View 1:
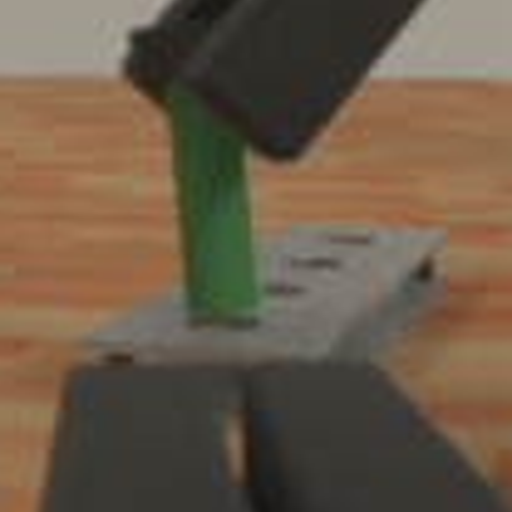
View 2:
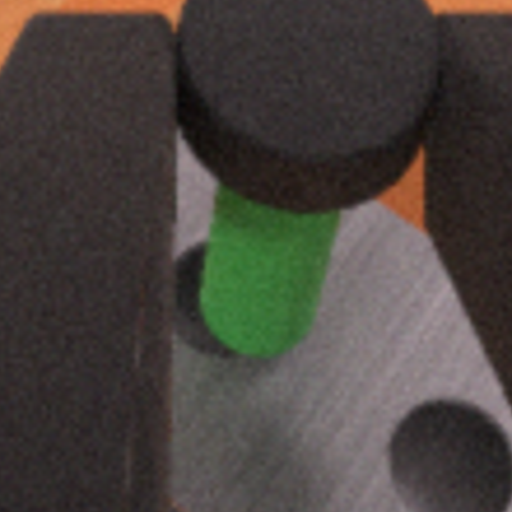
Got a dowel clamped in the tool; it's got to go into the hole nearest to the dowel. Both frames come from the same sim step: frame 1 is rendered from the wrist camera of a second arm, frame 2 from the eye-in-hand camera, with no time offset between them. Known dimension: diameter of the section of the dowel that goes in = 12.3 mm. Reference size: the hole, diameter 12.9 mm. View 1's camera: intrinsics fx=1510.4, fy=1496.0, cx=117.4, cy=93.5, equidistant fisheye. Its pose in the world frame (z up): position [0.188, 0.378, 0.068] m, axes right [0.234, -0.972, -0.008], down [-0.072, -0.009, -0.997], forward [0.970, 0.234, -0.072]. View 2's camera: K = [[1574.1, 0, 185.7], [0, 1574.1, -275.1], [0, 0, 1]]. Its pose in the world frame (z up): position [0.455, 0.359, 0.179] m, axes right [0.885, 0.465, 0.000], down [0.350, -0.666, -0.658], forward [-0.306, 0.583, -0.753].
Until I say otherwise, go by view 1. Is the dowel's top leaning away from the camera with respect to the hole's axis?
yes
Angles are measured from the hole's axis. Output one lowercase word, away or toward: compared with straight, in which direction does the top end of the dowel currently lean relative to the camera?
away
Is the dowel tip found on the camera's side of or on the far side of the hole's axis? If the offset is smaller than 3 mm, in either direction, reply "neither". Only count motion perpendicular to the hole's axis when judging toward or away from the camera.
far side
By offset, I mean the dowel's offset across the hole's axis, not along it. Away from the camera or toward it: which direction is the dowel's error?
Away from the camera.
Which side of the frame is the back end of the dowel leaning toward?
Left
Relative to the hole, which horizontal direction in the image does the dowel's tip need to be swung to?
Left
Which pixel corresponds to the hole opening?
[223, 323]
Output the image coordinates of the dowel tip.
[221, 308]
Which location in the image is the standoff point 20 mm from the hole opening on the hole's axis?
[223, 204]
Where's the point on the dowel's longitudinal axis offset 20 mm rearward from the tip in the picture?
[211, 191]
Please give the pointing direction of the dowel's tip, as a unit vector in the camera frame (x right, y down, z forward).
[0.09, 1.00, 0.03]
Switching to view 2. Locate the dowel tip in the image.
[258, 299]
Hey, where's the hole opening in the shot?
[222, 295]
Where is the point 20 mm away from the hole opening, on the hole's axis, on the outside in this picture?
[226, 216]
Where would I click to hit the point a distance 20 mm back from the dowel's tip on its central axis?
[277, 205]
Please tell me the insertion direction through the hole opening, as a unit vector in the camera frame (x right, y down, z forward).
[0.00, 0.66, 0.75]
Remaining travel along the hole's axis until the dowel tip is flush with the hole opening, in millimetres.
2 mm
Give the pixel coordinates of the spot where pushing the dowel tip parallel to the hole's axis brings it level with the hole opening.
[258, 305]
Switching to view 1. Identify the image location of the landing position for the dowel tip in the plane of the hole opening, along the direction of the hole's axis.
[221, 318]
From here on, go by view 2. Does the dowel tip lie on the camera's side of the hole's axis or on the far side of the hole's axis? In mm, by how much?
1 mm to the camera's side
